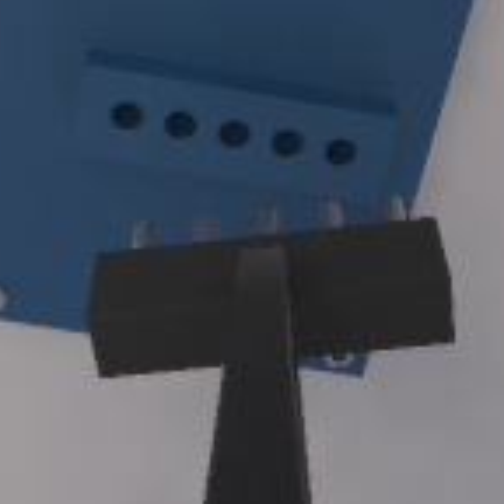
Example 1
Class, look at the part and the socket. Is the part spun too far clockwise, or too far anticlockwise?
anticlockwise

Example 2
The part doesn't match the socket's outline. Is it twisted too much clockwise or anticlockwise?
anticlockwise

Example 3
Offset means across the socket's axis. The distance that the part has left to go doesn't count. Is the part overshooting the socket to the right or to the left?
right

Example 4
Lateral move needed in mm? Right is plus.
-4.5 mm
